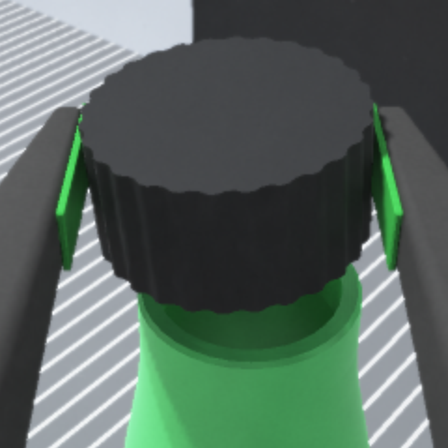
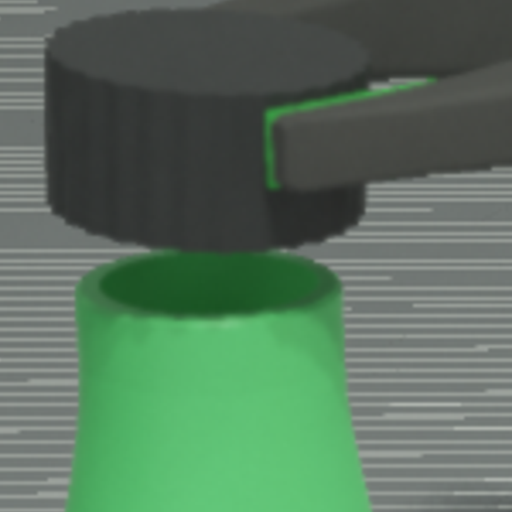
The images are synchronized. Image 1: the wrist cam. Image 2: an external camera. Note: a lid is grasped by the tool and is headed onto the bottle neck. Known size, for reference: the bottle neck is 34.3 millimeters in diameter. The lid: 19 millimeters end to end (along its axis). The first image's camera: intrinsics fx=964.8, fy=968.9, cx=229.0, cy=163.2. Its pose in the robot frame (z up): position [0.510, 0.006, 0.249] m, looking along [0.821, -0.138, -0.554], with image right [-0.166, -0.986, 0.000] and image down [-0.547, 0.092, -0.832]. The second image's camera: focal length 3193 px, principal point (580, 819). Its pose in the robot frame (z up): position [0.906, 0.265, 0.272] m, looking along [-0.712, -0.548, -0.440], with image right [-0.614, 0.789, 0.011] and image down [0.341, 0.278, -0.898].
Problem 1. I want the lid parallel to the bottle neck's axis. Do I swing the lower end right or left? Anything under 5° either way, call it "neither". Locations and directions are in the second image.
neither
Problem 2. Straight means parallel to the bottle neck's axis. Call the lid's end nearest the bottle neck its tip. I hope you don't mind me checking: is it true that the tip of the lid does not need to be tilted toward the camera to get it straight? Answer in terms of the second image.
No
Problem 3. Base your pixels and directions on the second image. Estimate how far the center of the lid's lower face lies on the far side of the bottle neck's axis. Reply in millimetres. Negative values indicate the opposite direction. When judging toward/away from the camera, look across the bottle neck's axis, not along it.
-2.8
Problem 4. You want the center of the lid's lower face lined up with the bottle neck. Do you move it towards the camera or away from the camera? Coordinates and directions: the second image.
away
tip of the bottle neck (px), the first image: (249, 283)
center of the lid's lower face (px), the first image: (234, 218)
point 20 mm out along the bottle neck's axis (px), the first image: (251, 174)
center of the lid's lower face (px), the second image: (206, 202)
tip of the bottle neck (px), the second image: (208, 282)
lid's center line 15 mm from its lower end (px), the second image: (208, 85)
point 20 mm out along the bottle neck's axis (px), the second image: (202, 127)
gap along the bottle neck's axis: 11.1 mm
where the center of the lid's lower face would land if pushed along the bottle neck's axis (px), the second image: (210, 288)
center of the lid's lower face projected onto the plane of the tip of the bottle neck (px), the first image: (234, 277)
